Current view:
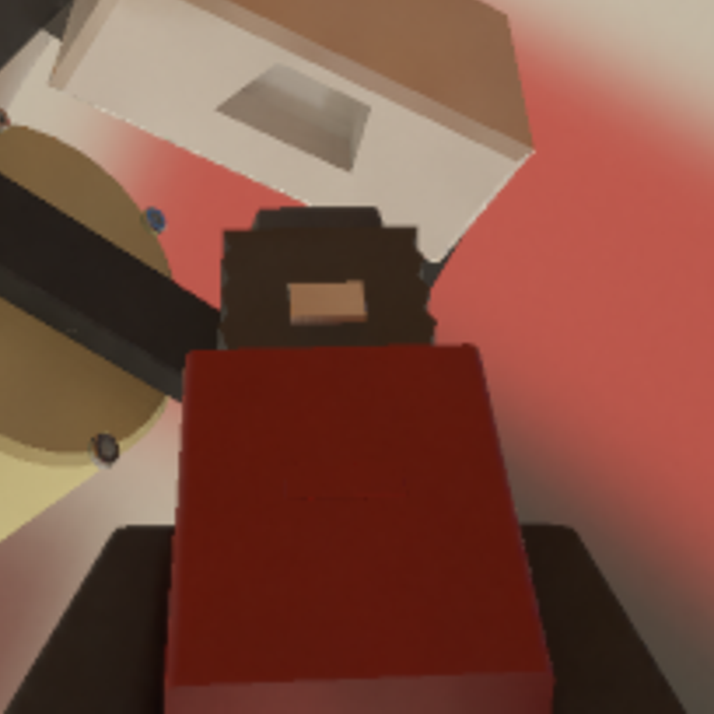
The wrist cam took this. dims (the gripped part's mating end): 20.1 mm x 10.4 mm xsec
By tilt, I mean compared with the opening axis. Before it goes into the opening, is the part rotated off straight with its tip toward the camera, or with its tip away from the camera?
It's rotated with its tip away from the camera.
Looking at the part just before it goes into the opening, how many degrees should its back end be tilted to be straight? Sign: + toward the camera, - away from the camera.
-6°
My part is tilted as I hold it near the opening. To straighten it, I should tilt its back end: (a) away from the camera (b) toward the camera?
a
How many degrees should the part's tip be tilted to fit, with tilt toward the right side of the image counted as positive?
4°
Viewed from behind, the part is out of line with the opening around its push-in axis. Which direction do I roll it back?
Clockwise
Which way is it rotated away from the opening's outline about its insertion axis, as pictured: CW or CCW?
CCW
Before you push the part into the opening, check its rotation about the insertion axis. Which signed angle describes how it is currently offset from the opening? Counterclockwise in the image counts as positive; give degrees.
+29°
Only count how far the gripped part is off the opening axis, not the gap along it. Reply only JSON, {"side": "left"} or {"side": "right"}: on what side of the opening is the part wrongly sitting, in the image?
{"side": "right"}
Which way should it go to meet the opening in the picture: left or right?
Left
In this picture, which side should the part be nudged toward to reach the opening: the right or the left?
It should be nudged toward the left.
